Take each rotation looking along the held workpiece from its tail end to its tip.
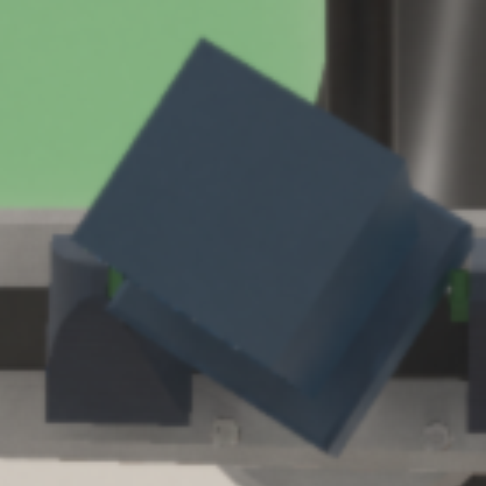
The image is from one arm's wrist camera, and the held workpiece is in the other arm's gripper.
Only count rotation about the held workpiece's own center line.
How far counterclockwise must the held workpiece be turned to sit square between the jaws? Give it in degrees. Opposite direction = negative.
-31
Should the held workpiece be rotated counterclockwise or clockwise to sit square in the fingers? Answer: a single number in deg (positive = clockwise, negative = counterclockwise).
31
